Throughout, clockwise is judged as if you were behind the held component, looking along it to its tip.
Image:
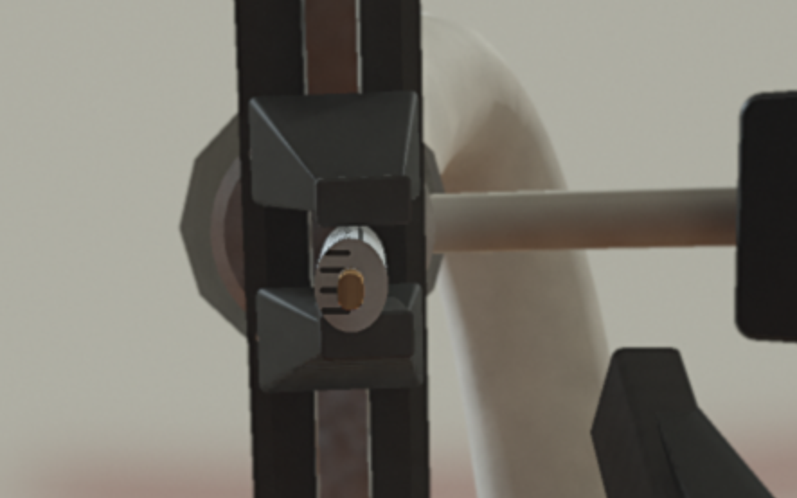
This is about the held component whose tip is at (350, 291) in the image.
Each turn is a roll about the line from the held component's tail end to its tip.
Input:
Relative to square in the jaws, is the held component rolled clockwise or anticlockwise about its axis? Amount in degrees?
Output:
Anticlockwise, 1°
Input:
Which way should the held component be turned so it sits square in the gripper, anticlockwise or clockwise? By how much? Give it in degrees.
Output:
Clockwise, 1°
